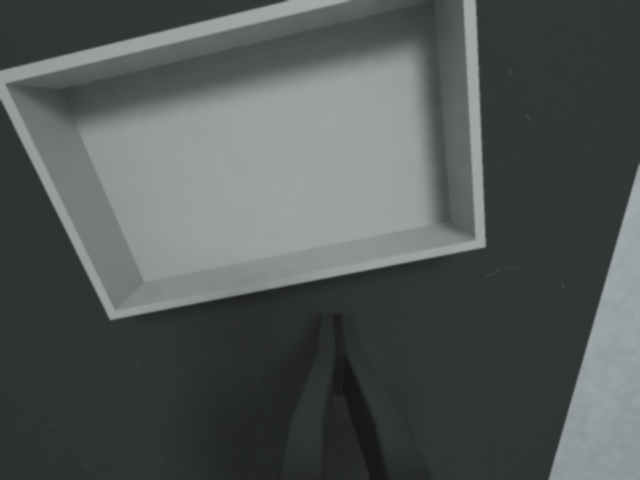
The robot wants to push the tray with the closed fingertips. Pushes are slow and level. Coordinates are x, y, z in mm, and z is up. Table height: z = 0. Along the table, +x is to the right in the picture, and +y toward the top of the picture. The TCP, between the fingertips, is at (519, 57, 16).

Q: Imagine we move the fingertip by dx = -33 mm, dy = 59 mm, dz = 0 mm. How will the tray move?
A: It slides, and turns clockwise by about 15° (seen from above).
